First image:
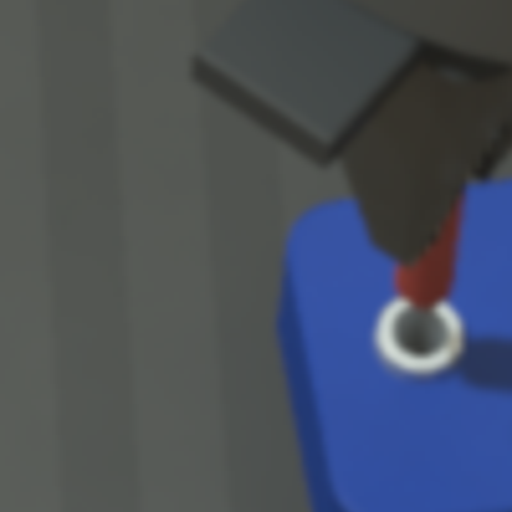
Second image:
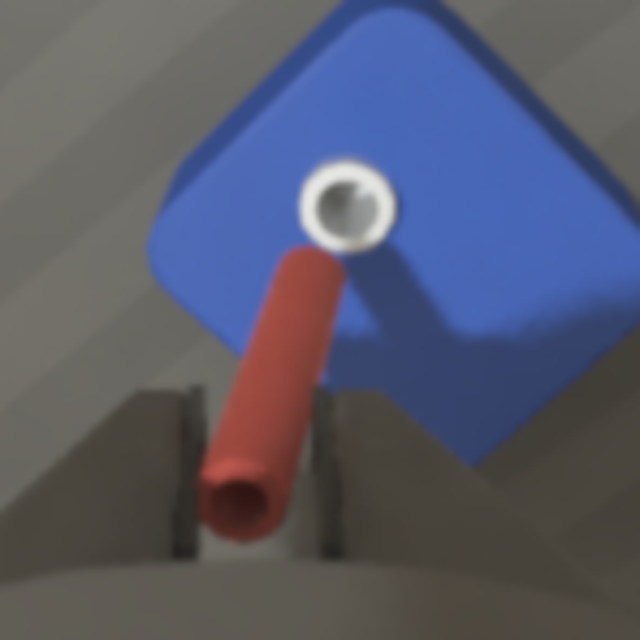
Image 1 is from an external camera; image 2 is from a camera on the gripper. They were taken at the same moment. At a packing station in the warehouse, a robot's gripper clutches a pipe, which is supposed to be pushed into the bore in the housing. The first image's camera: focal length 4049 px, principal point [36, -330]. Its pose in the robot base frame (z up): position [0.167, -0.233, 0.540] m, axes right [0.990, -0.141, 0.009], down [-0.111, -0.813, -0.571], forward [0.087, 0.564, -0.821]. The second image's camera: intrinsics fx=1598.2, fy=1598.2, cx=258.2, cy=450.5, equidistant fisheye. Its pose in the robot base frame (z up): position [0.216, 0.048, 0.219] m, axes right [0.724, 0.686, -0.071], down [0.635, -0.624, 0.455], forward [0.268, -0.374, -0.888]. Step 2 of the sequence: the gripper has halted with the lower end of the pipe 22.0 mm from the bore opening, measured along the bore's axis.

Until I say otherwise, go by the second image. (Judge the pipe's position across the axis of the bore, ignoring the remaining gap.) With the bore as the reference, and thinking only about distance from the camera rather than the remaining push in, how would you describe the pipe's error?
Further from the camera than the target
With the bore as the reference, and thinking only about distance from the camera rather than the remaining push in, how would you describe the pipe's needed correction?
Closer to the camera
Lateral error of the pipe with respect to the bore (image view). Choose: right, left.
Left
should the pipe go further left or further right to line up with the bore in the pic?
further right
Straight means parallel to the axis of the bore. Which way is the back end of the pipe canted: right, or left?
It's canted left.
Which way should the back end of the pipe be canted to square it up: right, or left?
It should be canted right.
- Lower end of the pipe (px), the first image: [424, 282]
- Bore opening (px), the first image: [420, 331]
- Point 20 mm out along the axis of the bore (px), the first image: [433, 265]
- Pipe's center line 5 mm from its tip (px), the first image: [425, 267]
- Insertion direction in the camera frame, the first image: [-0.01, 0.57, 0.82]
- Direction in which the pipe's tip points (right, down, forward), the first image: [0.04, 0.53, 0.85]
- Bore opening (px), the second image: [346, 209]
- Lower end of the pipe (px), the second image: [310, 278]
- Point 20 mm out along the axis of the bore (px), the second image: [343, 265]
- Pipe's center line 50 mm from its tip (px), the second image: [244, 489]
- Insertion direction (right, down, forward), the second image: [0.07, -0.45, 0.89]
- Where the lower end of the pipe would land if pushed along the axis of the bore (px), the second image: [317, 215]
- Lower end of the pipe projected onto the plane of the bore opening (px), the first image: [410, 353]
